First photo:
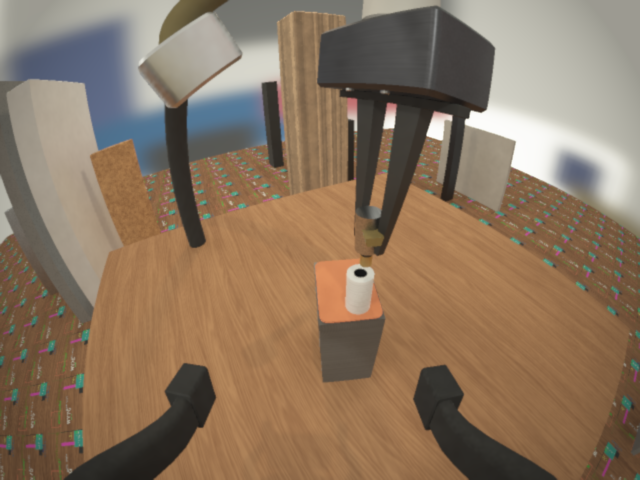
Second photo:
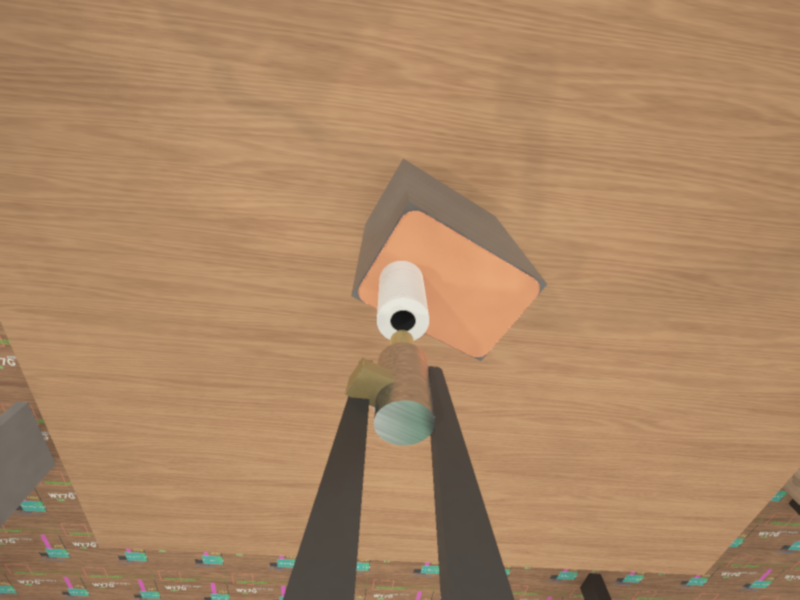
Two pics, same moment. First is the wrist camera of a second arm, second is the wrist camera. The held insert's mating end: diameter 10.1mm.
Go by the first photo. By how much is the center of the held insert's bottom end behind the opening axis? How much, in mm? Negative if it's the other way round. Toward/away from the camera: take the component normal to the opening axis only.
3
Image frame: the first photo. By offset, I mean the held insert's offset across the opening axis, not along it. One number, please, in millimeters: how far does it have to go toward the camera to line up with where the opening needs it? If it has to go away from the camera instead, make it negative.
+3 mm
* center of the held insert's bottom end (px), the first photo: [365, 263]
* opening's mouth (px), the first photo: [360, 273]
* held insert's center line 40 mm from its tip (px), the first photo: [368, 221]
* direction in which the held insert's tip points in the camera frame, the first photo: [0.05, 0.82, 0.58]
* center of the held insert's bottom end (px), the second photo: [401, 339]
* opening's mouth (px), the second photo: [403, 321]
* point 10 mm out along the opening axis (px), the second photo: [403, 333]
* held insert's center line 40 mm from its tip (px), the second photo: [403, 405]
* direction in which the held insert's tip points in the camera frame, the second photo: [-0.01, -0.47, 0.88]
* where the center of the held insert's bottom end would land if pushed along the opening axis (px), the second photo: [401, 329]
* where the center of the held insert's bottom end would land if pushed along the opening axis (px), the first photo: [364, 271]
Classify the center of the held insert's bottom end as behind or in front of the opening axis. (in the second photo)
behind
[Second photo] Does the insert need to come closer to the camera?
Yes.
